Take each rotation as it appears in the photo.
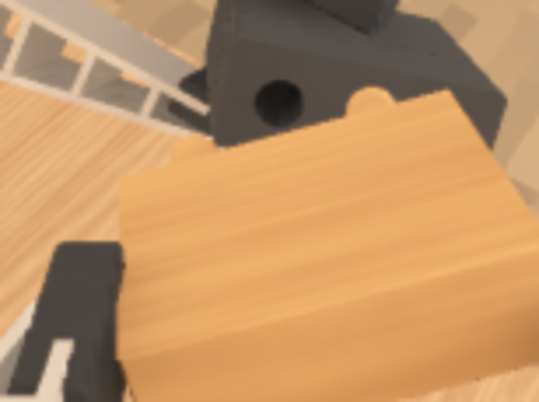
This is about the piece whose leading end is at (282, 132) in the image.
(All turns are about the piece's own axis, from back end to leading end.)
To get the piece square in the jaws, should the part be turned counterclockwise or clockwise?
Clockwise

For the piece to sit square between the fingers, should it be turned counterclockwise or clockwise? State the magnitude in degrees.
Clockwise, 12°
